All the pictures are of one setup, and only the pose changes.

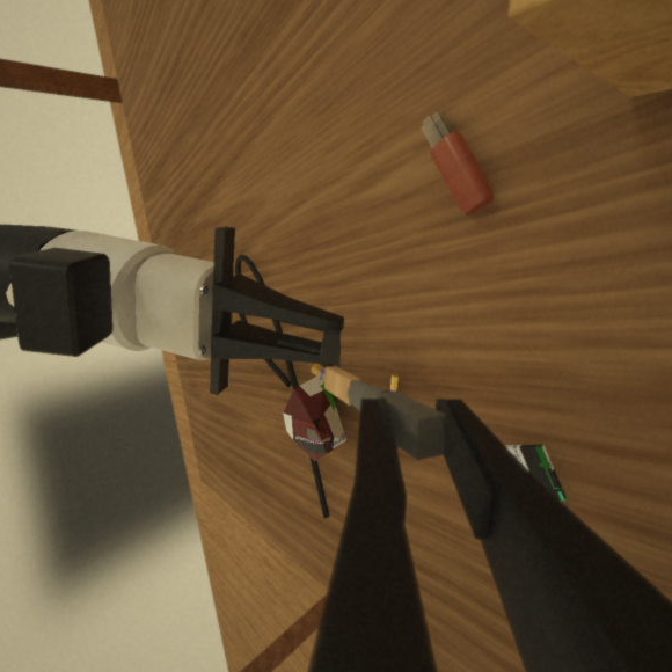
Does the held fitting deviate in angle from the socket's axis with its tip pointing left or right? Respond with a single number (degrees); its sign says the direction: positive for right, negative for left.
-23
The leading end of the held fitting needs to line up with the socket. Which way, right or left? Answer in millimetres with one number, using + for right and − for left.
6
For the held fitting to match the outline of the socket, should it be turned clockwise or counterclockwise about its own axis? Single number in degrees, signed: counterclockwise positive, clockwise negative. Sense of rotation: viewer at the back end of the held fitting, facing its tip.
5
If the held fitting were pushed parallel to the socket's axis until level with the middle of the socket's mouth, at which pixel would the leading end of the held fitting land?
(316, 366)
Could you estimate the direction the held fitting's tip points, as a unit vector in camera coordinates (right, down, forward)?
[-0.44, 0.00, 0.90]

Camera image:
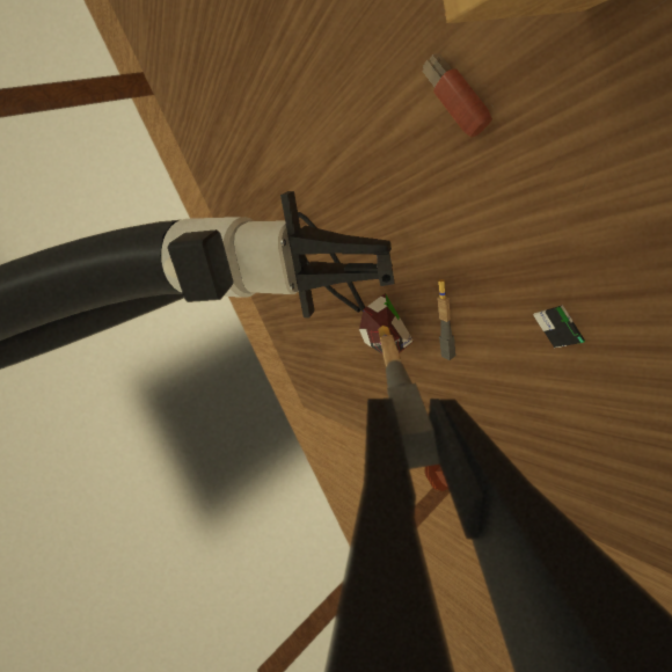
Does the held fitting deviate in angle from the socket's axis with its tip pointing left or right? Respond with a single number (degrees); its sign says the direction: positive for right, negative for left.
-5
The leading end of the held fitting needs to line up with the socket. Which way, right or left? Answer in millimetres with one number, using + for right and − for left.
4
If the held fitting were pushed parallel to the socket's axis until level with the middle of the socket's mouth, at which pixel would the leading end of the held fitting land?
(379, 275)
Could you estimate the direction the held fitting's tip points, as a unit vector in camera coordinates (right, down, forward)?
[-0.01, -0.24, 0.97]

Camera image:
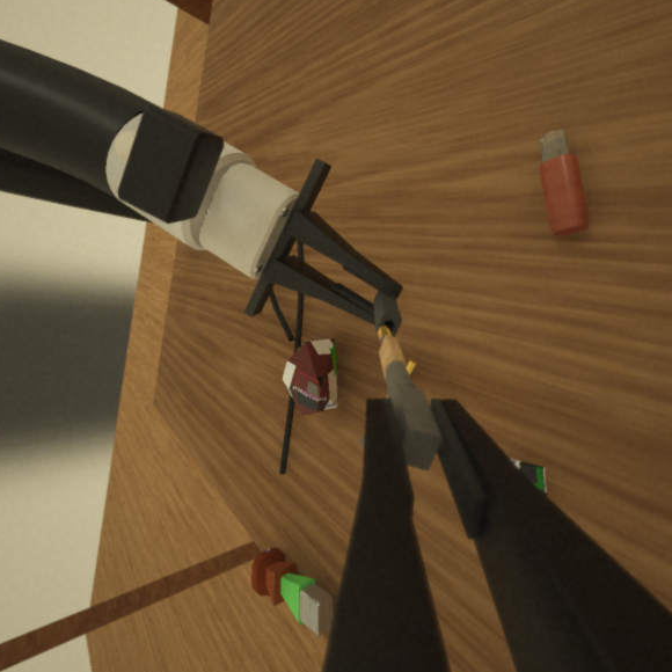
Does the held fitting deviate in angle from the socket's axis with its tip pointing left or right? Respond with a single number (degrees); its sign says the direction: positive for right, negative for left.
-3
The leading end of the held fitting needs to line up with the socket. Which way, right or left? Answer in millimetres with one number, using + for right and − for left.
3
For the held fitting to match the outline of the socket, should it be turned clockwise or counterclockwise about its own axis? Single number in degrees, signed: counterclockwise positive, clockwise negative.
-3
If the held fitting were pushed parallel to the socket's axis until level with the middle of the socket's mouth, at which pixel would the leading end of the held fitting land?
(383, 329)
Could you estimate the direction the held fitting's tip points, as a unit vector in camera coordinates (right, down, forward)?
[-0.01, -0.24, 0.97]

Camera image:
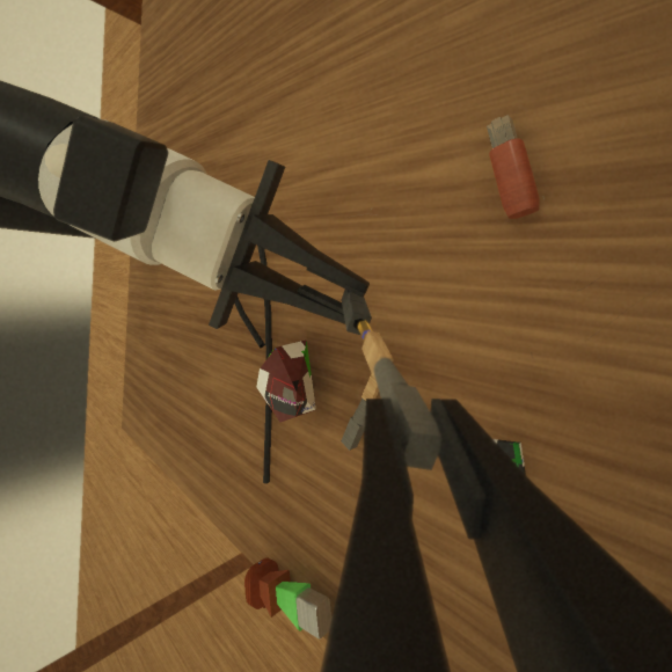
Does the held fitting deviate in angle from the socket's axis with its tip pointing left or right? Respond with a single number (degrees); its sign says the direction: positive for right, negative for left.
-4
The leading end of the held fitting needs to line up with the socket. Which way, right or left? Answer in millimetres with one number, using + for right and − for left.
-2
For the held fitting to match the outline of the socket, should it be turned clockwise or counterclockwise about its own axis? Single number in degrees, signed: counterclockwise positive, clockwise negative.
-1
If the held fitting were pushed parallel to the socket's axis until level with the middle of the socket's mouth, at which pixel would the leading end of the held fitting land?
(362, 324)
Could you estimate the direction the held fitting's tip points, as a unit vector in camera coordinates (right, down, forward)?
[-0.14, -0.28, 0.95]

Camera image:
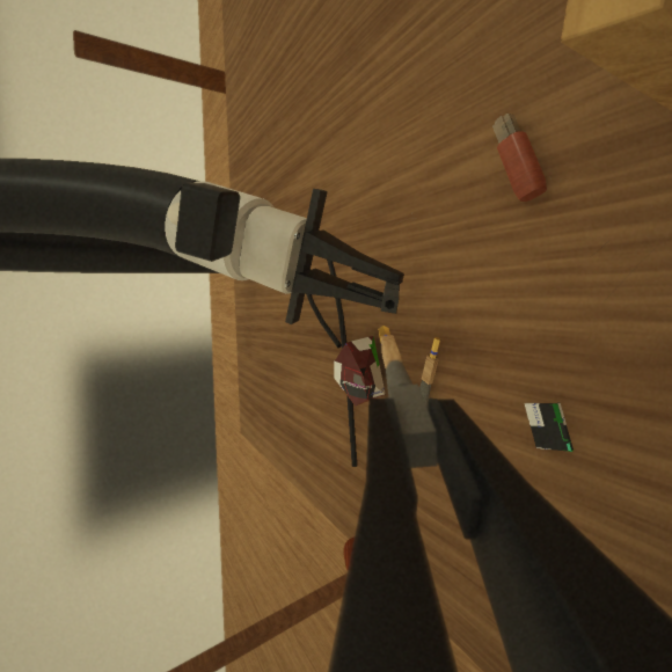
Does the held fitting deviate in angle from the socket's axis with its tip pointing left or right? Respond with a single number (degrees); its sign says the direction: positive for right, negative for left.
-9
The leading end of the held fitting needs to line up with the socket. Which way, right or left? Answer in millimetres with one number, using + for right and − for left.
1
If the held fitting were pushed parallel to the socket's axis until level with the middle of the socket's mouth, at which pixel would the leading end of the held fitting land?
(387, 303)
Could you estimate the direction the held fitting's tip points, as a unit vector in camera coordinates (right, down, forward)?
[-0.01, -0.24, 0.97]
